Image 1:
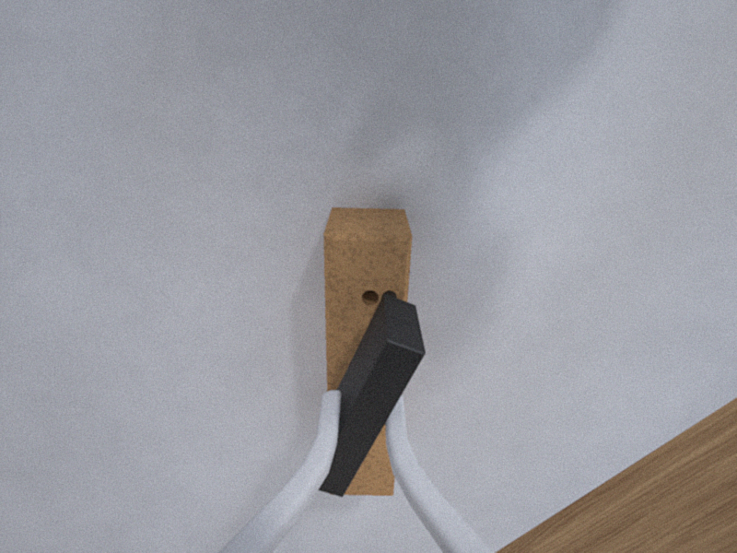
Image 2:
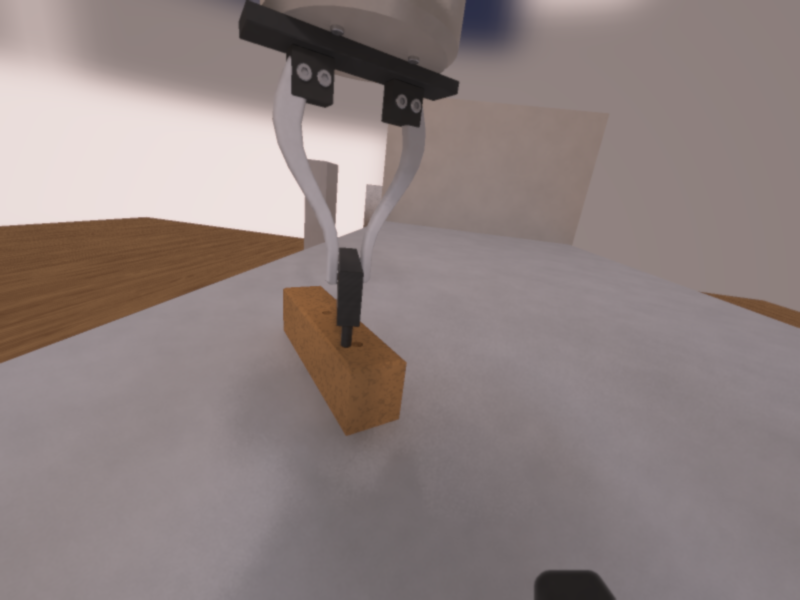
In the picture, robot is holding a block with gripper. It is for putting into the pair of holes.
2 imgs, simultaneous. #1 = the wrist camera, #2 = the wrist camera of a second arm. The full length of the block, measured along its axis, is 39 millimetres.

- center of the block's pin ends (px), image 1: [364, 346]
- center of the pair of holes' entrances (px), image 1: [368, 351]
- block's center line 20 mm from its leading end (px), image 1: [363, 382]
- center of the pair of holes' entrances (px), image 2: [340, 327]
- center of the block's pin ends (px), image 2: [345, 327]
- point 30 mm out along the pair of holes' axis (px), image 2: [343, 274]
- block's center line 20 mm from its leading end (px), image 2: [347, 293]
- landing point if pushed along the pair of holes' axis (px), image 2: [345, 328]
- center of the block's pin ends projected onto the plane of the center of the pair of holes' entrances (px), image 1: [364, 345]
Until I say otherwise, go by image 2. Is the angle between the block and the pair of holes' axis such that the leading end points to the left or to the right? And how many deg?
0 degrees
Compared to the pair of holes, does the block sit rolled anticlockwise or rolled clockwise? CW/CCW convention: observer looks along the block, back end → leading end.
clockwise
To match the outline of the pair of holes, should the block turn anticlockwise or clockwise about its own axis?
anticlockwise
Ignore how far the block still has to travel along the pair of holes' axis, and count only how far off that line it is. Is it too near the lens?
Yes
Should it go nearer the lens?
No
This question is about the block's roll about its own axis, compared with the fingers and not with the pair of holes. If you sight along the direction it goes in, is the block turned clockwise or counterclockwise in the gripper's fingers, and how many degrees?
Clockwise, 21 degrees
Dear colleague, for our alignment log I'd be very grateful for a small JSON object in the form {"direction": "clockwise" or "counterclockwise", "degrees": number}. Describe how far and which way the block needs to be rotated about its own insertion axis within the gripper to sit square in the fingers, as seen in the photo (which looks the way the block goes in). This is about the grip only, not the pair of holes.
{"direction": "counterclockwise", "degrees": 21}
